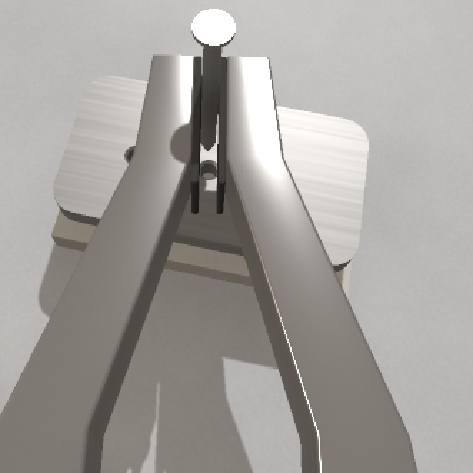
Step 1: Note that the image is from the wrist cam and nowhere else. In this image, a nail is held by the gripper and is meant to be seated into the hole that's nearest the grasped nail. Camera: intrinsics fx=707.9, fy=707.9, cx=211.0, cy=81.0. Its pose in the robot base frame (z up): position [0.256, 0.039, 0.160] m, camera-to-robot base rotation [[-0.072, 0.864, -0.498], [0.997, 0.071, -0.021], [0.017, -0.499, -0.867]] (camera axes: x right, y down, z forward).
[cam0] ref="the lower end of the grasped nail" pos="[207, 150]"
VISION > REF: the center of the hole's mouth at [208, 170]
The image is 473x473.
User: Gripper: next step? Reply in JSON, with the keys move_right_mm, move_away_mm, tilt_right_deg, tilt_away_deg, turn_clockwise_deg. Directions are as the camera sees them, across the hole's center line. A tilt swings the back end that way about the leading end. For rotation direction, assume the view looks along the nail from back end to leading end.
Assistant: {"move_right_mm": 0.3, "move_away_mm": -2.7, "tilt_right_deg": 0, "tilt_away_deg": 0, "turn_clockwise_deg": 0}
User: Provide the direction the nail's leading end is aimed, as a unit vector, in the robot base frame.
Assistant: [0.00, -0.01, -1.00]
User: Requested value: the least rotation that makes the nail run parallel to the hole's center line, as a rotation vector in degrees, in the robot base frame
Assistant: [0, 0, 0]
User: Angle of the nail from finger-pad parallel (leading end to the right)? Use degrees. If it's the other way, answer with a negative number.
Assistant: -0.7
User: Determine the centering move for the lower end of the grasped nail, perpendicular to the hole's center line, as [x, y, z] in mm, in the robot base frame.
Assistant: [2.7, 0.5, 0.0]
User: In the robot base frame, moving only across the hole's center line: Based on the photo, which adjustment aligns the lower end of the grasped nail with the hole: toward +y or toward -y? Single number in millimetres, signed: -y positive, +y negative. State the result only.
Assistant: -0.5
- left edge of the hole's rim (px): [200, 169]
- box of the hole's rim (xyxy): [200, 162, 216, 177]
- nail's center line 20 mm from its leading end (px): [210, 104]
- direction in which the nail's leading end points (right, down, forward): [-0.02, 0.50, 0.86]
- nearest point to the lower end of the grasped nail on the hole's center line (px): [209, 162]
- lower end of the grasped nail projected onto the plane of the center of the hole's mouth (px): [207, 158]
